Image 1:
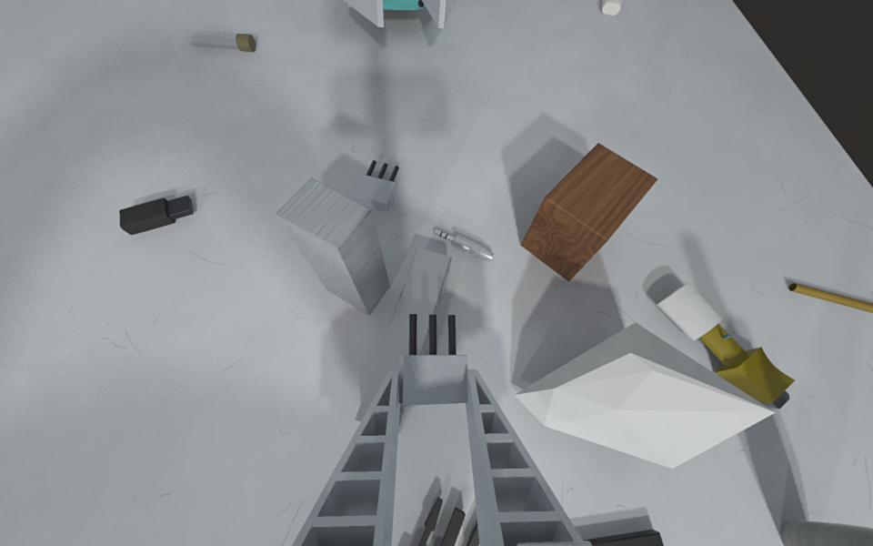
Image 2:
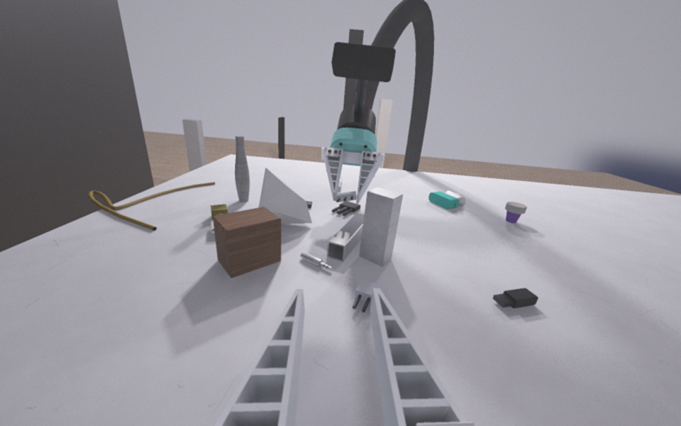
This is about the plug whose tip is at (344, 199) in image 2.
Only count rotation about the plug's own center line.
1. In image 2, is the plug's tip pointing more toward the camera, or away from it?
Toward
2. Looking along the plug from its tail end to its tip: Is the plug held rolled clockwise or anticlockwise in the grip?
Clockwise
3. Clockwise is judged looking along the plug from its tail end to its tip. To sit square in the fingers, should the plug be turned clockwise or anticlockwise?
Anticlockwise
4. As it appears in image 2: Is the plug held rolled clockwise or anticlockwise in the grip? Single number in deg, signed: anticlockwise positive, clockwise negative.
14
